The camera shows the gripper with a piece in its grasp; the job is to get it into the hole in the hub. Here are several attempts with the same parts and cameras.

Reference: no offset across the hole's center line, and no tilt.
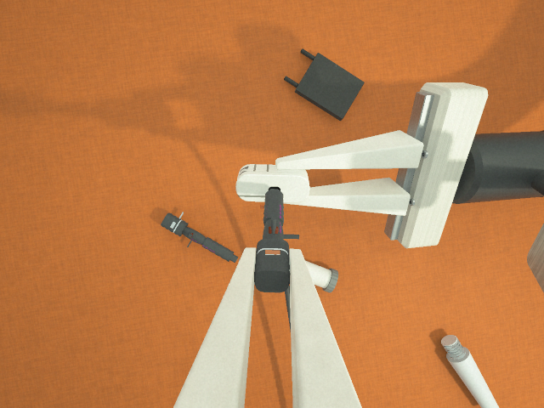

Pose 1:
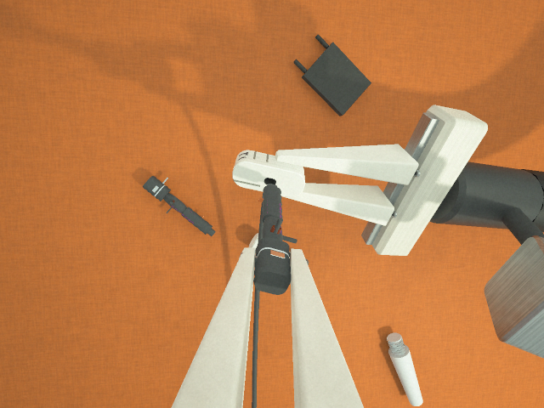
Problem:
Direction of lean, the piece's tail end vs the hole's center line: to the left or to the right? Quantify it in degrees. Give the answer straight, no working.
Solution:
right, 2 deg

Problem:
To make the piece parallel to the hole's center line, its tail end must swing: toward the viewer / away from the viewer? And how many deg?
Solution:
away, 2 deg

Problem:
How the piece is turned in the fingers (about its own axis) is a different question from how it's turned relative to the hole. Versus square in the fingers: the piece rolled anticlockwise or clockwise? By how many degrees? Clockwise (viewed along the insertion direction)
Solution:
clockwise, 19 deg

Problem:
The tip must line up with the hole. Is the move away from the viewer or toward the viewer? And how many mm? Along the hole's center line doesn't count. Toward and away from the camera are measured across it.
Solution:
0 mm
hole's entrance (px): [270, 181]
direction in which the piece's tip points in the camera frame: [0.00, -0.54, 0.84]
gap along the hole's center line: 6 mm

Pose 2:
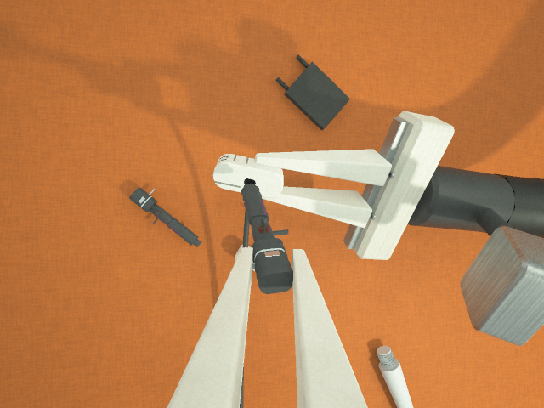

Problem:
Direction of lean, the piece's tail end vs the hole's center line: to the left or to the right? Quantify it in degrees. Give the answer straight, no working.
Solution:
right, 13 deg

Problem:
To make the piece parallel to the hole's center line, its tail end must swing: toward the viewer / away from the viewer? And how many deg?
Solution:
toward, 2 deg

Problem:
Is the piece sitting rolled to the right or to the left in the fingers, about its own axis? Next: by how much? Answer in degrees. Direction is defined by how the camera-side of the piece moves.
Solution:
0 deg

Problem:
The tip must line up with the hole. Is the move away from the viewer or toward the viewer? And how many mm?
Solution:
away, 4 mm
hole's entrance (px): [249, 182]
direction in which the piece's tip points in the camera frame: [-0.20, -0.54, 0.82]
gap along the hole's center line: 14 mm

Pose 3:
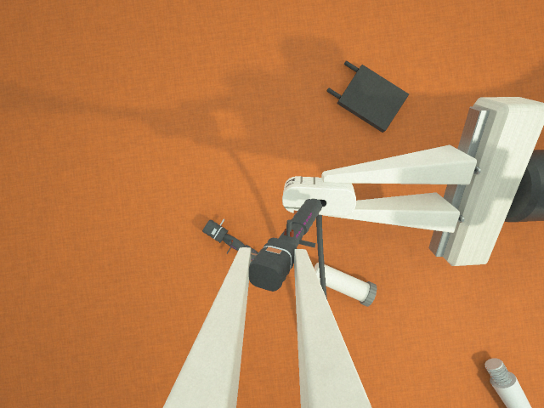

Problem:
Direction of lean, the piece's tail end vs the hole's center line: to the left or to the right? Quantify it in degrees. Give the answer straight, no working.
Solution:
left, 16 deg

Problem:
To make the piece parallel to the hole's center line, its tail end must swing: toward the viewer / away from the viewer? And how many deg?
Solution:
away, 5 deg

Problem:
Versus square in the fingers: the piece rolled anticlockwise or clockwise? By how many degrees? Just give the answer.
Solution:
clockwise, 1 deg

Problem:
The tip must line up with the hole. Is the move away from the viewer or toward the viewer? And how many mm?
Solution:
away, 4 mm
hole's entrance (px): [320, 203]
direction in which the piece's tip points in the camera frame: [0.38, -0.39, 0.84]
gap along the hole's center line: 5 mm

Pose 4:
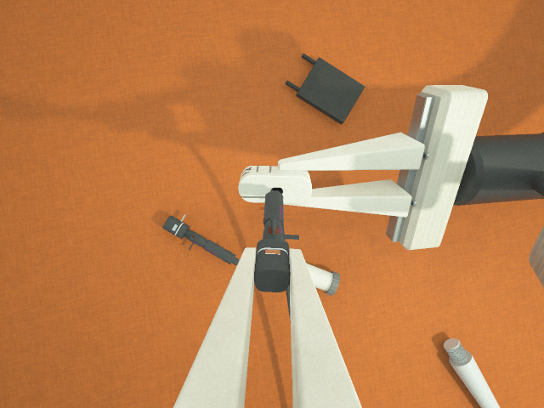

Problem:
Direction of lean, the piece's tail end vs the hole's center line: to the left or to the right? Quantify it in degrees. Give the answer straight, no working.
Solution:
0 deg

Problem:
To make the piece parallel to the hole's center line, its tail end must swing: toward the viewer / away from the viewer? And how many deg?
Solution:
0 deg

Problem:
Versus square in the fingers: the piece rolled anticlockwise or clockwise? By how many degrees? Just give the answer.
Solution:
0 deg

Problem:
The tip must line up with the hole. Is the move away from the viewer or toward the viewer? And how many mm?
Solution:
0 mm
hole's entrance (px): [276, 191]
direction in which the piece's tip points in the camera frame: [0.02, -0.47, 0.88]
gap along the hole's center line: 3 mm

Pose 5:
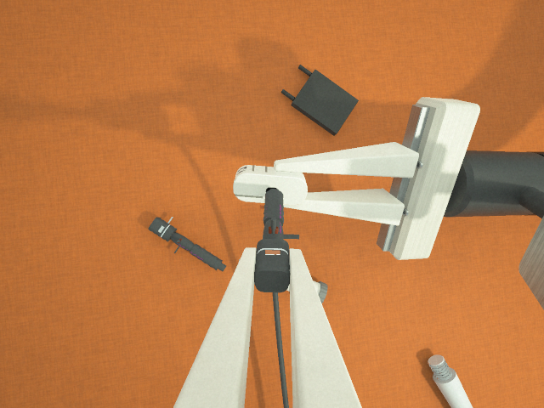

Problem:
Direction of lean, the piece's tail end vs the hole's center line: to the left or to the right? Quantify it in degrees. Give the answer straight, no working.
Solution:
left, 1 deg

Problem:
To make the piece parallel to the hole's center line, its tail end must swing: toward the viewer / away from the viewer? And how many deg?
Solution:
toward, 4 deg

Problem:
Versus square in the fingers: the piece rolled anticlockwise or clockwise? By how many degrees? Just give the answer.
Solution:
0 deg

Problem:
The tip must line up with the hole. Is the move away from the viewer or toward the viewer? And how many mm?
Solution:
0 mm
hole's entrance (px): [272, 191]
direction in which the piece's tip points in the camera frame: [0.02, -0.49, 0.87]
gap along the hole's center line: 0 mm

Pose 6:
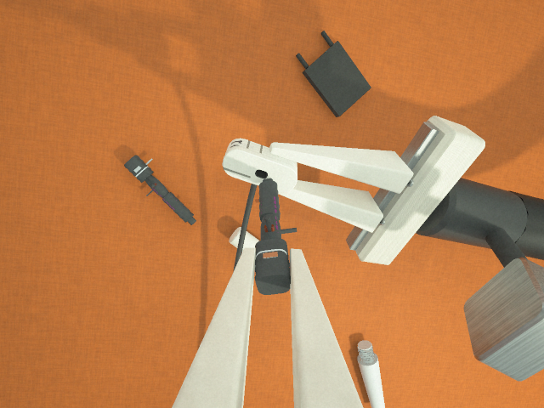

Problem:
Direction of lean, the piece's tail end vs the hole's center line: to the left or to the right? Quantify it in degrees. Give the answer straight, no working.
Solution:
right, 5 deg

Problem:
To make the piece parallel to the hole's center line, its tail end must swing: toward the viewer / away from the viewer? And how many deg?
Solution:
toward, 1 deg

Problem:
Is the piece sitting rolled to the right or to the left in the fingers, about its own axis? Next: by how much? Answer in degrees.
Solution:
left, 9 deg

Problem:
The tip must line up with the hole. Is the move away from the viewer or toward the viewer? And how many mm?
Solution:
toward, 4 mm
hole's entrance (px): [261, 174]
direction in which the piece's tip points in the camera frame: [-0.04, -0.59, 0.81]
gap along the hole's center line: 0 mm

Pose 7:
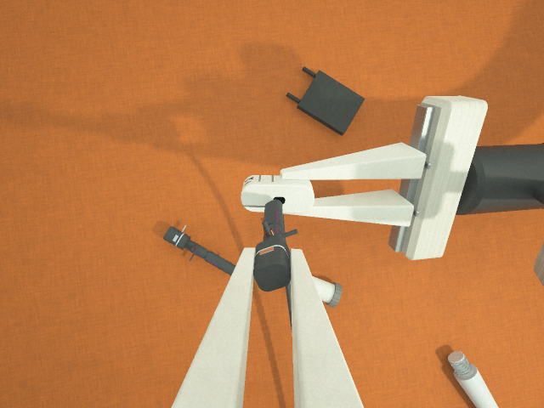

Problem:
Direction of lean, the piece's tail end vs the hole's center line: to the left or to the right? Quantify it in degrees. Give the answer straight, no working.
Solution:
0 deg

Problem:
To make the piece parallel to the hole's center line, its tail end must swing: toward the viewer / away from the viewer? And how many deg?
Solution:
away, 4 deg

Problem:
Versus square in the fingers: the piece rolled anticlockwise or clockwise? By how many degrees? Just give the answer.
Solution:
anticlockwise, 23 deg

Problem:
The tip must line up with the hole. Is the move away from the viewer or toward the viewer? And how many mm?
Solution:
toward, 2 mm
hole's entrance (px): [279, 200]
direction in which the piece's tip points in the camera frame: [0.01, -0.38, 0.92]
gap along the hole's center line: 0 mm
